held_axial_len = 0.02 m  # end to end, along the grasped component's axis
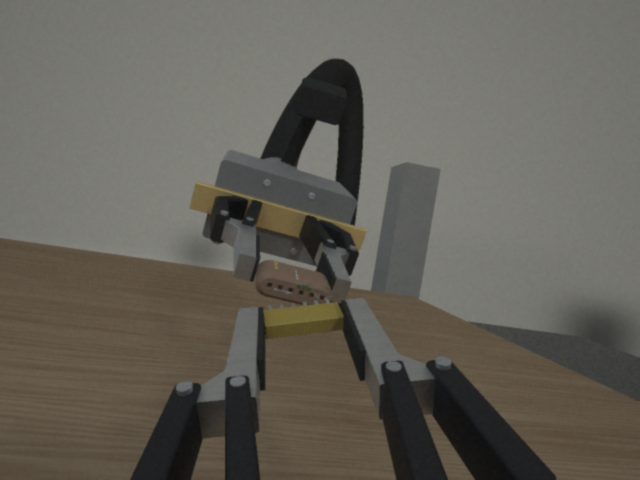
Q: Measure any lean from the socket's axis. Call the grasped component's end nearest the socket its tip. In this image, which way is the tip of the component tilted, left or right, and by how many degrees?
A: Left, 2 degrees
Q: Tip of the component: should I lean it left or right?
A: Right.
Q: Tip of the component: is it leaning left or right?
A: Left.
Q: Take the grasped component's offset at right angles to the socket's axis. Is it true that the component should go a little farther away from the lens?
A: No
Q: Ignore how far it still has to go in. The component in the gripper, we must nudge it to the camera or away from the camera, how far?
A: To the camera, 1.9 mm.
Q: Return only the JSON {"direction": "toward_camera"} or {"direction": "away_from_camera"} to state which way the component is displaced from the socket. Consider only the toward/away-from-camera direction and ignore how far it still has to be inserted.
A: {"direction": "away_from_camera"}
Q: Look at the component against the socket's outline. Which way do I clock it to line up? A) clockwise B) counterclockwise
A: A
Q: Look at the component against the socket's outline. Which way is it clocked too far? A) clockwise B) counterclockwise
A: B
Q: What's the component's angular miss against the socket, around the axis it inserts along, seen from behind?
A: 20 degrees counterclockwise
